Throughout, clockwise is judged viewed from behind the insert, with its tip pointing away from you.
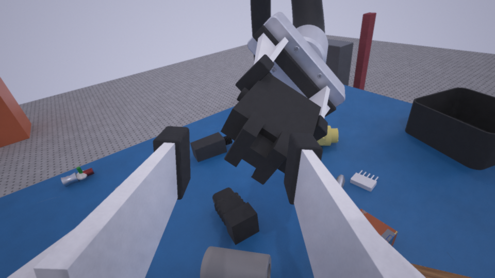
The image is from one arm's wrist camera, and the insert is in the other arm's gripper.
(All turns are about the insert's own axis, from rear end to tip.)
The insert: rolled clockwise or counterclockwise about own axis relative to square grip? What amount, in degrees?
clockwise, 16°
